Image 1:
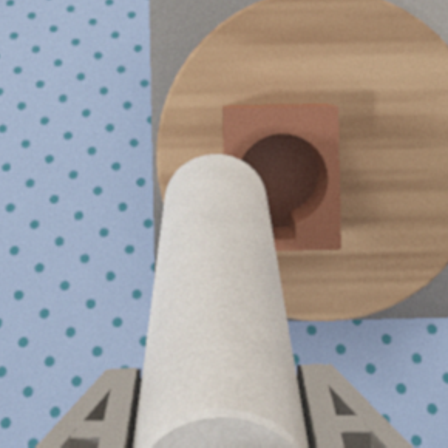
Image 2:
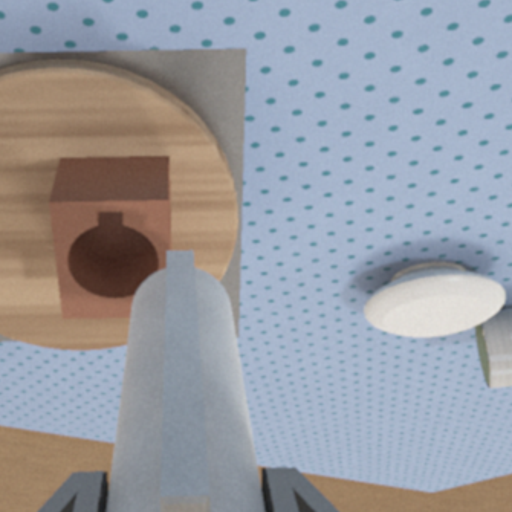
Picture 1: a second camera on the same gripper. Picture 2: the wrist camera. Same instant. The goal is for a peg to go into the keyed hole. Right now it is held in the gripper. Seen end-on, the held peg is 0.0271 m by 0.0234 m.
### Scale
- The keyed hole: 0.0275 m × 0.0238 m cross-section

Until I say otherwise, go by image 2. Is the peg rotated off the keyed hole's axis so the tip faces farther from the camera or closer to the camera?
farther
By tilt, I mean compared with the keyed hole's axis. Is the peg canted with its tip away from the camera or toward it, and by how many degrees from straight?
Tip away from the camera, 15°
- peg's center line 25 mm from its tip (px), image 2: (182, 362)
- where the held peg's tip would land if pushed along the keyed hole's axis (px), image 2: (180, 255)
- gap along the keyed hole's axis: 23 mm
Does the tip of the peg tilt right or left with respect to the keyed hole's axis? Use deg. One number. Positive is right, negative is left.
1
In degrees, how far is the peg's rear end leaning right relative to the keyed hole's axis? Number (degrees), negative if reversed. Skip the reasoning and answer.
-1
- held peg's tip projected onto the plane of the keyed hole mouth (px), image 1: (214, 187)
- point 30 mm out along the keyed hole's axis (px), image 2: (104, 340)
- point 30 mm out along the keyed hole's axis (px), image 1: (294, 195)
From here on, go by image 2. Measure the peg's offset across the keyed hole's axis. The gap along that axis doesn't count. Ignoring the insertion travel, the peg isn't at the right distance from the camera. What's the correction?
Move it farther from the camera.
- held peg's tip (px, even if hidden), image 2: (181, 311)
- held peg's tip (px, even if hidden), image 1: (215, 200)
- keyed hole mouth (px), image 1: (282, 179)
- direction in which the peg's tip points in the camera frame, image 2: [-0.01, -0.26, 0.96]
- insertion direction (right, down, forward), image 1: [-0.01, 0.00, 1.00]
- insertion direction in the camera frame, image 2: [-0.01, -0.51, 0.86]
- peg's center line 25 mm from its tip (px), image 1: (216, 251)
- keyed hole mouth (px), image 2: (113, 262)
